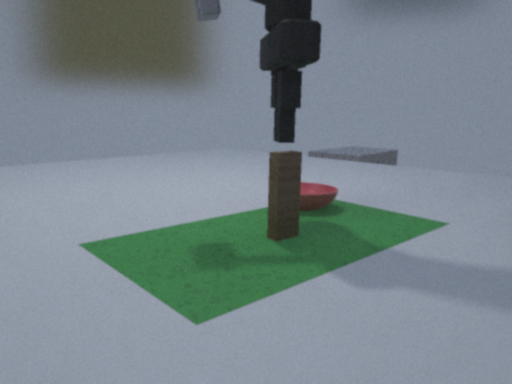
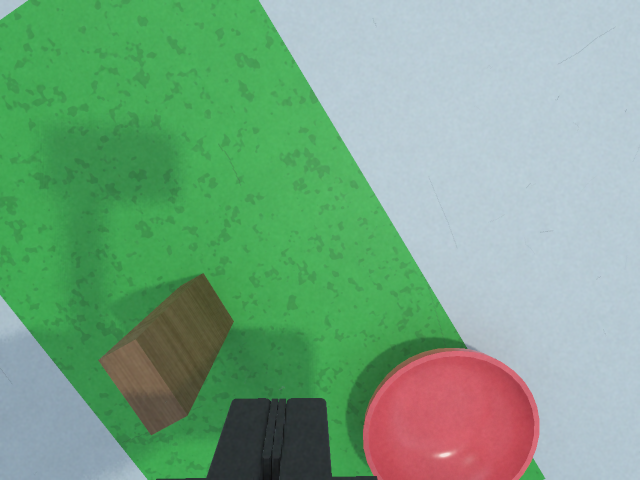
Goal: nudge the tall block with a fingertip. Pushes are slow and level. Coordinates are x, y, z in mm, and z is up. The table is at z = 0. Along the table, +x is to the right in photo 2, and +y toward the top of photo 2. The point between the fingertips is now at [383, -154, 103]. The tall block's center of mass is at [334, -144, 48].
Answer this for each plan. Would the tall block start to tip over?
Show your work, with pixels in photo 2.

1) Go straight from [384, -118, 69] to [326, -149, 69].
Center of mass: [183, 335]
Path: [285, 294] to [150, 365]
The push is 69 mm up, and the edge of the base is 8 mm past the center of mass.
Tipping takes table friction over about 0.1, and most tables have more.
Answer: Yes
